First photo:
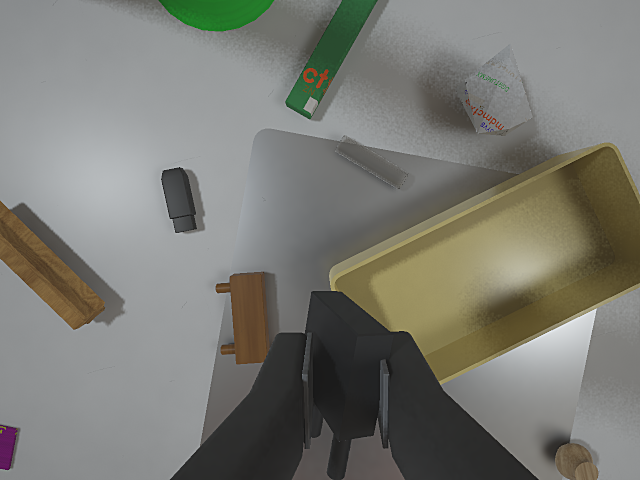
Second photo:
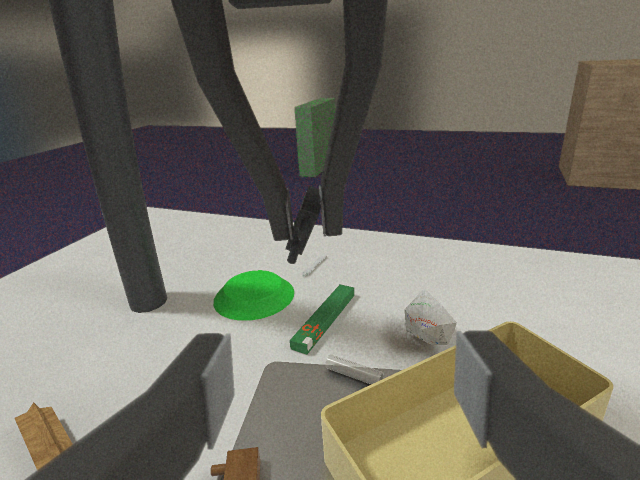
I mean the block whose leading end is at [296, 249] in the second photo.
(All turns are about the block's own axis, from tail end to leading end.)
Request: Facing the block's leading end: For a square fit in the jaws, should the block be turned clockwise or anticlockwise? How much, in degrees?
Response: 24.5 deg anticlockwise
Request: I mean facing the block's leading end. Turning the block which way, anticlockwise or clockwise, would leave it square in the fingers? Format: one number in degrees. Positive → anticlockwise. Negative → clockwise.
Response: 24.5
